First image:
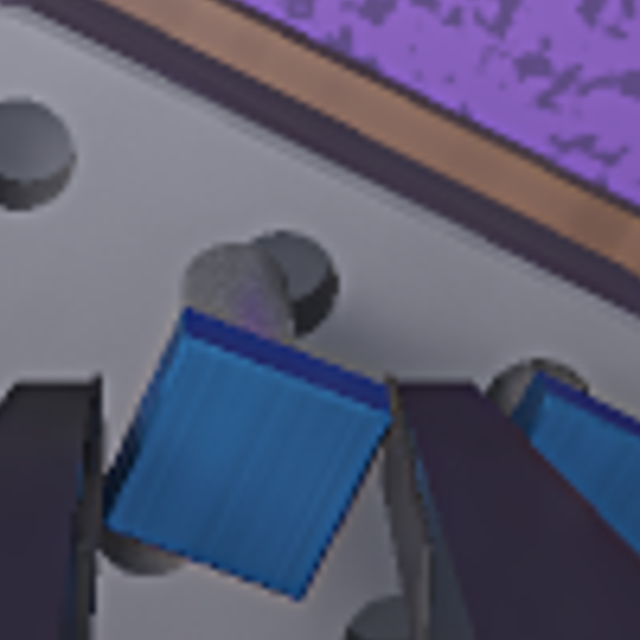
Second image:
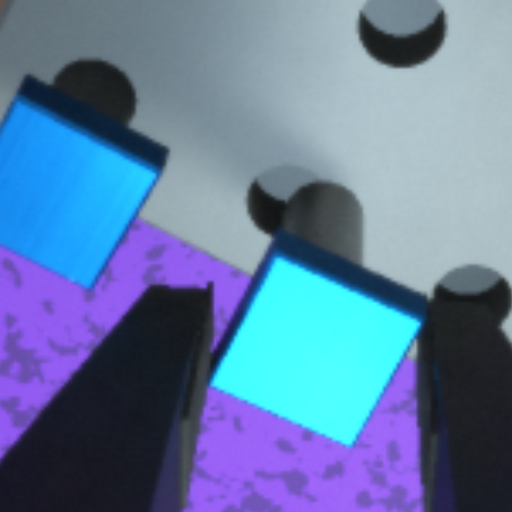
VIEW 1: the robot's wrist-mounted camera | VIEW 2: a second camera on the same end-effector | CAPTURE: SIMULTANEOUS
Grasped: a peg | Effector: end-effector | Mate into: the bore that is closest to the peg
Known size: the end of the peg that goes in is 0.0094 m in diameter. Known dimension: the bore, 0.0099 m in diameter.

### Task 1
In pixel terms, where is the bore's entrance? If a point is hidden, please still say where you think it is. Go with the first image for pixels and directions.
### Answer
(281, 286)
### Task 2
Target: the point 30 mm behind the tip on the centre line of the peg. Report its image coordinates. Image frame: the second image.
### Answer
(316, 329)
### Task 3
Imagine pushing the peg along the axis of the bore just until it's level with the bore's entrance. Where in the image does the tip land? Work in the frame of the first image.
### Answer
(233, 282)
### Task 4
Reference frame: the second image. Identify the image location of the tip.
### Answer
(323, 214)
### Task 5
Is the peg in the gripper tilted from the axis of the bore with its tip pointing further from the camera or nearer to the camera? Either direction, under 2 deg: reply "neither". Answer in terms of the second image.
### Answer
further
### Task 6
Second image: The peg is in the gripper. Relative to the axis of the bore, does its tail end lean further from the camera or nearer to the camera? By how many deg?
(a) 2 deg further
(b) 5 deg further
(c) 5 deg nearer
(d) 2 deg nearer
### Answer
c
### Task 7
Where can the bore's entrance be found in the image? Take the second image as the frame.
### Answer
(288, 202)
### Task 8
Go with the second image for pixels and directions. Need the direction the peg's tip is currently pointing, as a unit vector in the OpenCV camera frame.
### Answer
[0.01, -0.40, 0.92]
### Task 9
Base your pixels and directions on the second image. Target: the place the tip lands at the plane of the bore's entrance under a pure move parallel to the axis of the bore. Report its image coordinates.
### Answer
(324, 207)
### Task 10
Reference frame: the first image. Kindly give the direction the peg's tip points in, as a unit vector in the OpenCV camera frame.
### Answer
[-0.01, -0.36, 0.93]
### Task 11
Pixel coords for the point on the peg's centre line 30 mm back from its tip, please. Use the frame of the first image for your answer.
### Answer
(243, 442)
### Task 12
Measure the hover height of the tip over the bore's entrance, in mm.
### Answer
1.7 mm
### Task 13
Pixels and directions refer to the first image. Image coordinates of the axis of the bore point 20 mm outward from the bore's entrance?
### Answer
(293, 362)
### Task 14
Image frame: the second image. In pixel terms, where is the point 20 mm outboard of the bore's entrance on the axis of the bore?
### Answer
(279, 287)
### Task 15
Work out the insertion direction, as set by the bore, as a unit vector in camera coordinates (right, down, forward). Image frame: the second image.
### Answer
[0.02, -0.47, 0.88]
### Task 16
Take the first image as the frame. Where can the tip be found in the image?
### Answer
(233, 288)
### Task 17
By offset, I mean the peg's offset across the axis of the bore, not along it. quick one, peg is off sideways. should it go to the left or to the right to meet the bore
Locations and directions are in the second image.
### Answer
to the left
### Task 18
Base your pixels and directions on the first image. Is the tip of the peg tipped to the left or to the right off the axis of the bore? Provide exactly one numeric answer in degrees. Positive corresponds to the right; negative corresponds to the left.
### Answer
1
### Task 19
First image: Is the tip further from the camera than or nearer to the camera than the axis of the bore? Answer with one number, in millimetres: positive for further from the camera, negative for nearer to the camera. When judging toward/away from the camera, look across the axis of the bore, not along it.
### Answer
-0.9
